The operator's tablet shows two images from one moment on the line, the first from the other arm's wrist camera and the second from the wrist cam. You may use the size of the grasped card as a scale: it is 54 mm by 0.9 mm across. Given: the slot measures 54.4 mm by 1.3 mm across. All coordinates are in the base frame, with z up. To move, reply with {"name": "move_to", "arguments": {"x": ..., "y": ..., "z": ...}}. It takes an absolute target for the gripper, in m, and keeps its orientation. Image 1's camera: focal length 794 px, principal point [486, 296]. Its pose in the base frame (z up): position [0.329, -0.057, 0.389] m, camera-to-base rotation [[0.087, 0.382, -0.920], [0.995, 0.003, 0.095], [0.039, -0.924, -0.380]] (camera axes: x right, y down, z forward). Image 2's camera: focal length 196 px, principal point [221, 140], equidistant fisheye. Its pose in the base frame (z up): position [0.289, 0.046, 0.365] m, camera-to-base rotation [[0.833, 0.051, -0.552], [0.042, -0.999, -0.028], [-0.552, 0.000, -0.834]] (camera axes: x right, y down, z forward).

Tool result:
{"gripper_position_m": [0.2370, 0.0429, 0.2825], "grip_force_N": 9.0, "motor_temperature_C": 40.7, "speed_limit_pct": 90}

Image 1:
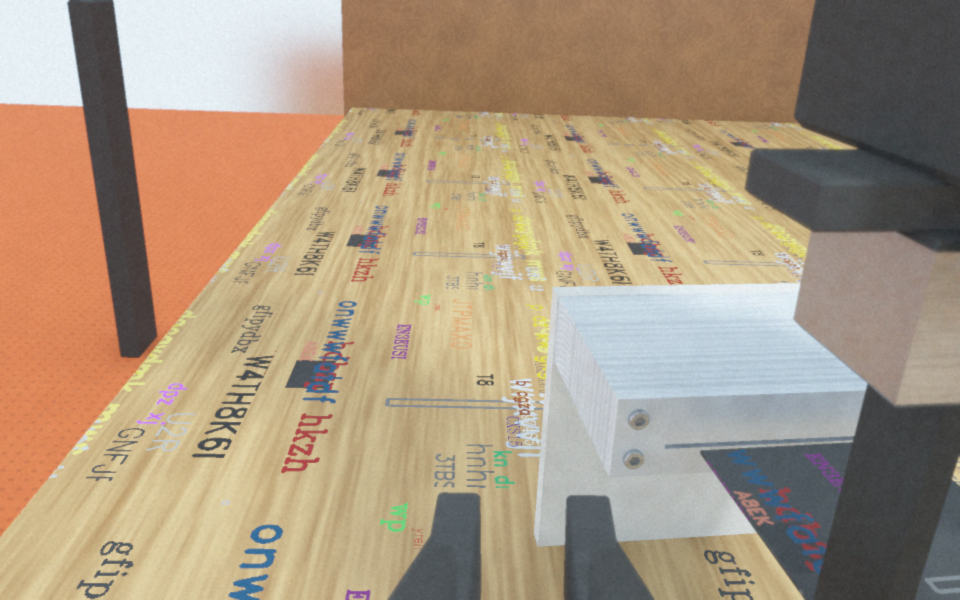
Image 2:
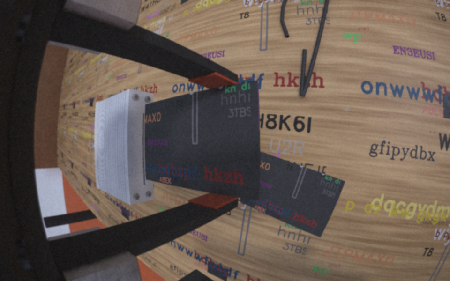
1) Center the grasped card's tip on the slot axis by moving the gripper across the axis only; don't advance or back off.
{"name": "move_to", "arguments": {"x": 0.2373, "y": 0.0374, "z": 0.2793}}
